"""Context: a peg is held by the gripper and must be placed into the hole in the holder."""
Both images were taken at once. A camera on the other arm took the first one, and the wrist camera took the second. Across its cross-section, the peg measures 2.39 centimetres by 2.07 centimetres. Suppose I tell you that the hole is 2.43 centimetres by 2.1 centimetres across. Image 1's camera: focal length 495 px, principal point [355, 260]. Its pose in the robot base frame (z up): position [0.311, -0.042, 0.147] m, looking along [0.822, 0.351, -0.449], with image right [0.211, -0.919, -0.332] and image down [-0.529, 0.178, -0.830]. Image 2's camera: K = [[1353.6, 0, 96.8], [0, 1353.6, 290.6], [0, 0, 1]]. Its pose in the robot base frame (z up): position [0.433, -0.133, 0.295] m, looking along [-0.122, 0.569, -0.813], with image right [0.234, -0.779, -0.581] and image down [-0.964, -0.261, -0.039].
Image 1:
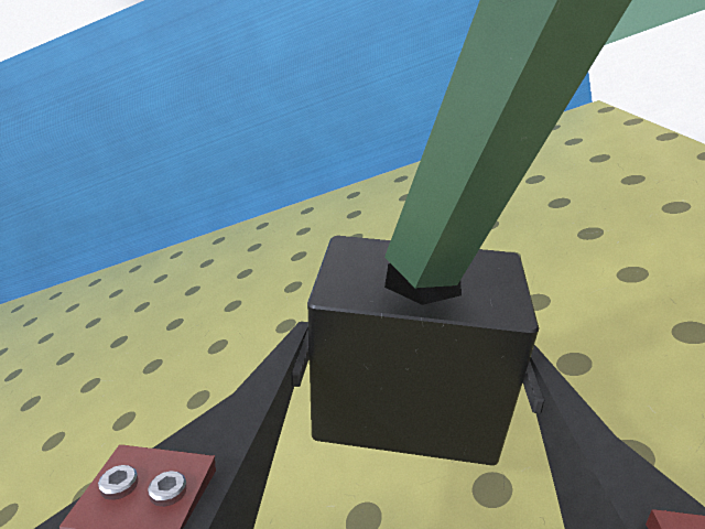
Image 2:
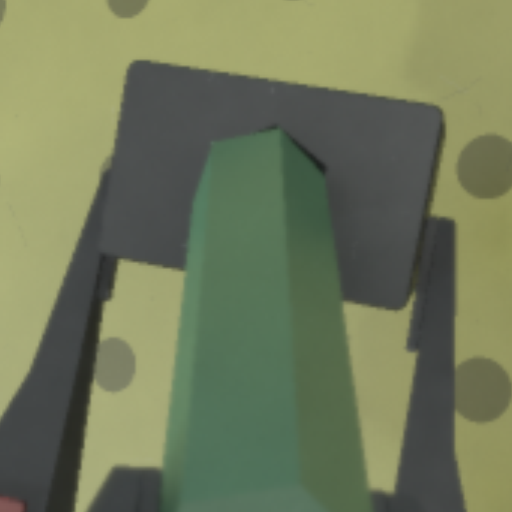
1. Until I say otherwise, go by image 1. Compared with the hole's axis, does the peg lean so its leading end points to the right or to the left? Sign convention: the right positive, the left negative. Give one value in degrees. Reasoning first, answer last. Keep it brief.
Leading end at [426, 255]
50 mm back along its center line: [499, 101]
If it were straight, that would be at [450, 62]
The difference has a component of 51.0 px to the right
At about 4.93 px/mm, that's 51.0 / 4.93 = 10.3 mm
Its rear end leans asin(10.3 / 50) = 12° that way, so its leading end points to the left
Answer: -12
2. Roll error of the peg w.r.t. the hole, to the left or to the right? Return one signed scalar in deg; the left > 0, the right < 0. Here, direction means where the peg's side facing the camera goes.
9
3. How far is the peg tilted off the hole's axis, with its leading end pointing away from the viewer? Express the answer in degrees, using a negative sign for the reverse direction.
18
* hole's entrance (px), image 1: [423, 278]
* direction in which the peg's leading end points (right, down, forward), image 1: [-0.17, 0.59, 0.79]
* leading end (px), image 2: [258, 189]
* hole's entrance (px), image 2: [264, 189]
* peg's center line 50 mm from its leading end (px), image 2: [259, 303]
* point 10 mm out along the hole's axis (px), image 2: [257, 188]
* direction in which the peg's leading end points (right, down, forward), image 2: [0.11, -0.40, 0.91]
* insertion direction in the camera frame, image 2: [0.25, -0.06, 0.97]
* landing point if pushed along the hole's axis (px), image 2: [264, 189]
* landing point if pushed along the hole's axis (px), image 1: [423, 279]
